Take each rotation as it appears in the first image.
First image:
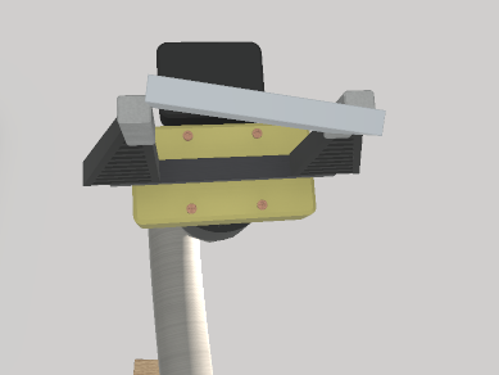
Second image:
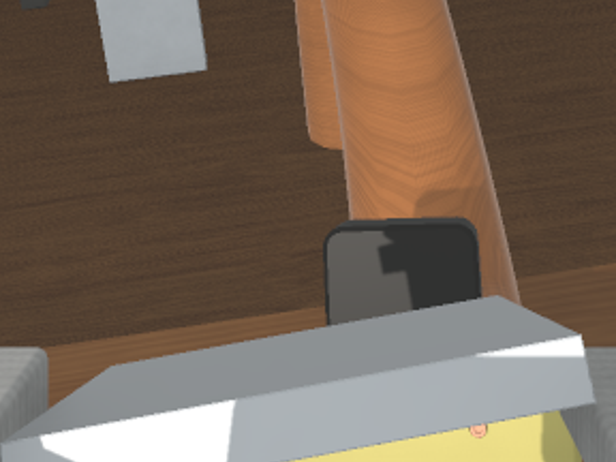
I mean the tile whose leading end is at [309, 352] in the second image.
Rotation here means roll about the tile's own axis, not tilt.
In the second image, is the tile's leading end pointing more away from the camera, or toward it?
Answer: Away
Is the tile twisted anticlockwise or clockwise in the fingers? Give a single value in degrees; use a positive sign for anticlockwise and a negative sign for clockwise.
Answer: -10
